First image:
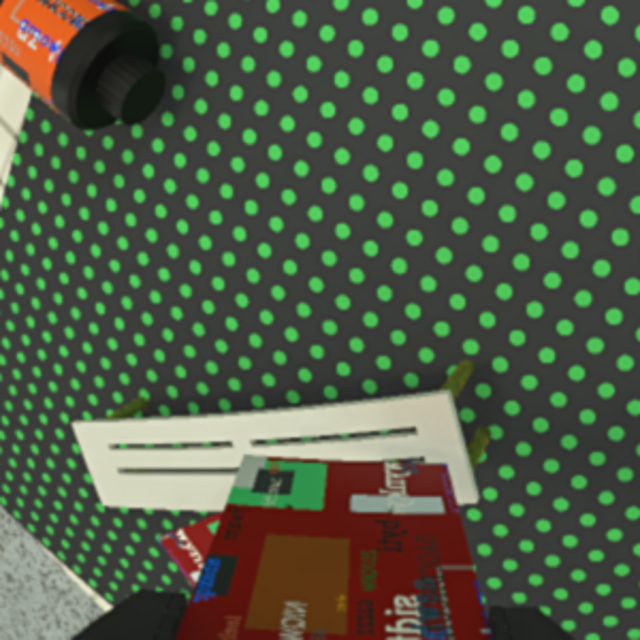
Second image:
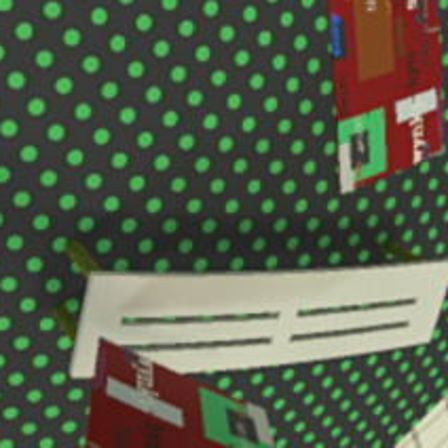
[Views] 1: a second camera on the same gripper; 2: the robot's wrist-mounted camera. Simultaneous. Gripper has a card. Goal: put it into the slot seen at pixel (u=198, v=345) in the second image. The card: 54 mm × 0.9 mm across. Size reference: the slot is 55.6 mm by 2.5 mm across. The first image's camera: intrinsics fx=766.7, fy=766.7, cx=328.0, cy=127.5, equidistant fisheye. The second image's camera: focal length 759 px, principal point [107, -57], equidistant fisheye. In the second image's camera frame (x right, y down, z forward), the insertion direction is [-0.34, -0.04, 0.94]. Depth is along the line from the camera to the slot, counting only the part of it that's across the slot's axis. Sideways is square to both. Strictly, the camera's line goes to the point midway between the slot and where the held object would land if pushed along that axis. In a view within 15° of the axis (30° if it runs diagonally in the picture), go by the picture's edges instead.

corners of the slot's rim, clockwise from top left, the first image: [249, 440], [415, 427], [417, 435], [251, 447]

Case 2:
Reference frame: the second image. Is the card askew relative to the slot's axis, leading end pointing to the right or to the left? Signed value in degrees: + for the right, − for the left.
+16

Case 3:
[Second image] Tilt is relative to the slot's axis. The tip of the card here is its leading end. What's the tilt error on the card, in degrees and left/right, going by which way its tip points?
16° right
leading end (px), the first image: [345, 461]
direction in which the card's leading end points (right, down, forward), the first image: [0.04, 0.01, 1.00]
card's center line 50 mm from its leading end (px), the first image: [340, 558]
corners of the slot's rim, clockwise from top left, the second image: [116, 345], [273, 337], [272, 343], [114, 352]
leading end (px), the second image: [183, 376]
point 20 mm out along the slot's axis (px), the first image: [297, 471]
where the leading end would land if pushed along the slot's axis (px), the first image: [368, 434]
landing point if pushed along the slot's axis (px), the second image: [160, 348]

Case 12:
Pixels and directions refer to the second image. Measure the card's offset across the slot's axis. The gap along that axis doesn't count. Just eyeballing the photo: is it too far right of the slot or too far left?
It's too far left.
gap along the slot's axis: 17 mm

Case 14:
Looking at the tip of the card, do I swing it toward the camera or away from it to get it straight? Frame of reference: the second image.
Toward

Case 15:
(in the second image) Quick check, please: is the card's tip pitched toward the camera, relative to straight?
No
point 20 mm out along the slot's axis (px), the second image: [229, 378]

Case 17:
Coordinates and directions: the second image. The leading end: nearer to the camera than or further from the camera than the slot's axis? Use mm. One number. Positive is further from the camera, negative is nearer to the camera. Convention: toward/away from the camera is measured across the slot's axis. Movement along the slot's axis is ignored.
-9

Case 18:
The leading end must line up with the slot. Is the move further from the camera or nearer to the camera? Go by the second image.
further
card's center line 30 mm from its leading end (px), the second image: [188, 433]

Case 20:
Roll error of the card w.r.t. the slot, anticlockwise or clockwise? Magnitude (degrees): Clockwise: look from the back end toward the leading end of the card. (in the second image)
clockwise, 18°

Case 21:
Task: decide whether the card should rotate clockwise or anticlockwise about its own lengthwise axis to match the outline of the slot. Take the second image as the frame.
anticlockwise
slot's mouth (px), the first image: [328, 439]
